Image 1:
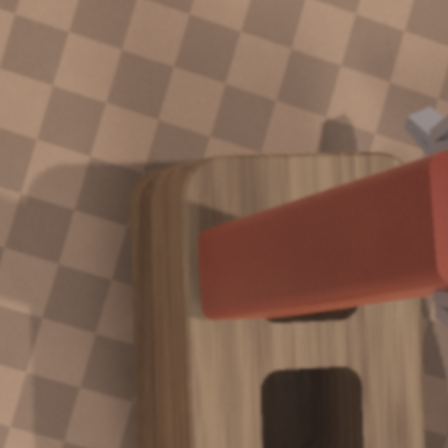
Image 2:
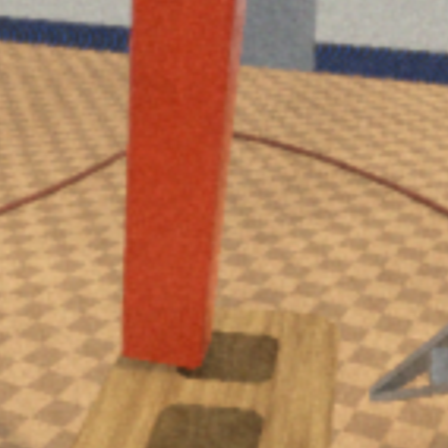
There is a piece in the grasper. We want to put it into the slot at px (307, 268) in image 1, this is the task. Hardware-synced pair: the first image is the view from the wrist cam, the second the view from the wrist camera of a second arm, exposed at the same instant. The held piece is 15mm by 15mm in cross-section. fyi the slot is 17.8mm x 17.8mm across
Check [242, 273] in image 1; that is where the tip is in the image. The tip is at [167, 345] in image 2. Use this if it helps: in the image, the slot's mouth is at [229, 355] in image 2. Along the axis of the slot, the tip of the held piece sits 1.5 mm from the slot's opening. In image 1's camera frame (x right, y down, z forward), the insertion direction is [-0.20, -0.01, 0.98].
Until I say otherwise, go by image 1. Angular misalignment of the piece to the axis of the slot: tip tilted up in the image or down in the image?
down

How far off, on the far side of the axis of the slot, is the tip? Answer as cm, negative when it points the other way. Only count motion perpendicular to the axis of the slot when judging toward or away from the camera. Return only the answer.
-1.17

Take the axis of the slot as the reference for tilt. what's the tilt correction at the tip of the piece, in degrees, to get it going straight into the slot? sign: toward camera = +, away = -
-5°

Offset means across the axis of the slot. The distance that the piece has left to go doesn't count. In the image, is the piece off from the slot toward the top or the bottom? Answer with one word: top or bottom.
bottom

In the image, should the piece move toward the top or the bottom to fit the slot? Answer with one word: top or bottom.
top

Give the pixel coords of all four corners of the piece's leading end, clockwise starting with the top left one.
[196, 229], [281, 227], [287, 317], [202, 321]

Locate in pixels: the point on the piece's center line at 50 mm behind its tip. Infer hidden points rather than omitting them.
[380, 241]

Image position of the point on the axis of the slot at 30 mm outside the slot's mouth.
[373, 272]

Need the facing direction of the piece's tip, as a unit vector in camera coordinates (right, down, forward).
[-0.29, 0.09, 0.95]

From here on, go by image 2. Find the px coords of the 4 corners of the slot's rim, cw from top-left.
[191, 329], [281, 335], [271, 385], [172, 377]

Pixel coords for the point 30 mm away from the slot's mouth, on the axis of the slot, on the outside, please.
[228, 198]

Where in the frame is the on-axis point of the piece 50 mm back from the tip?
[187, 49]

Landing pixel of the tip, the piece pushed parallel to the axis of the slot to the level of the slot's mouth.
[167, 352]

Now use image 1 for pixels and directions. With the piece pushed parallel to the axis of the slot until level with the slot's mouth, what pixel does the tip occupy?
[240, 273]
